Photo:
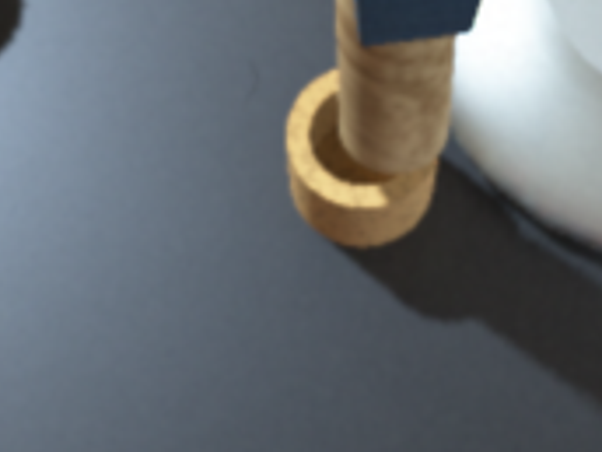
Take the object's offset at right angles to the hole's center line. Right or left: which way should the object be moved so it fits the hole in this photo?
left

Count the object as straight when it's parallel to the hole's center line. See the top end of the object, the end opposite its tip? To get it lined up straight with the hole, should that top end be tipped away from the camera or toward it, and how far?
Toward the camera, 7 degrees.

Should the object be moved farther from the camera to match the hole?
Yes

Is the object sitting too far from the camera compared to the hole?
No

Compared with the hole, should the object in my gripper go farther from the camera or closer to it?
It should go farther from the camera.
